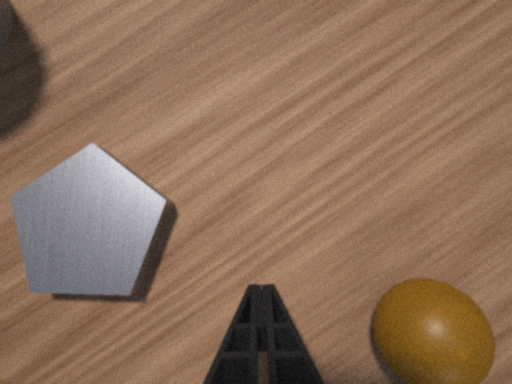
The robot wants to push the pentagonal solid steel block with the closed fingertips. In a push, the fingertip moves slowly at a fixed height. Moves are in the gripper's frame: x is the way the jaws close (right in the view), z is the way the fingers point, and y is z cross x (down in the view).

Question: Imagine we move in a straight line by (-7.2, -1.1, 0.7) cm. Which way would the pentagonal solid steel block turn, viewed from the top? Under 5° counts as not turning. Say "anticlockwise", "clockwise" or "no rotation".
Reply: clockwise
